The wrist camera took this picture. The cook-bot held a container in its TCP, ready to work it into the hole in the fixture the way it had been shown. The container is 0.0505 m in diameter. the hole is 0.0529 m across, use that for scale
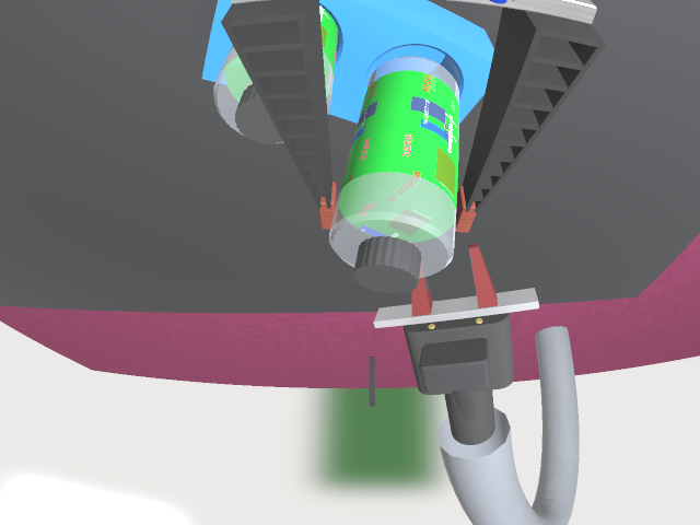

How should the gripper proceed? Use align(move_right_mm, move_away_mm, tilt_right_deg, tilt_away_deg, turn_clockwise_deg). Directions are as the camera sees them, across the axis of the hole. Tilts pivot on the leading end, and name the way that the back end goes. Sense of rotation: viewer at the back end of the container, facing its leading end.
align(0.5, 0.1, 10, -1, 0)
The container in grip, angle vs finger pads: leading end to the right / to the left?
right
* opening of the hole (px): (413, 87)
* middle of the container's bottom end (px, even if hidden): (413, 91)
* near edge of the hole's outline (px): (407, 47)
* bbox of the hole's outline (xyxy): [366, 47, 460, 122]
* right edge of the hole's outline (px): (460, 82)
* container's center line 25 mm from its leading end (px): (409, 121)
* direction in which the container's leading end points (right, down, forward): [0.19, -0.88, 0.45]
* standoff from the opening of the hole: 4.9 mm
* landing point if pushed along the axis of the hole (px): (412, 87)
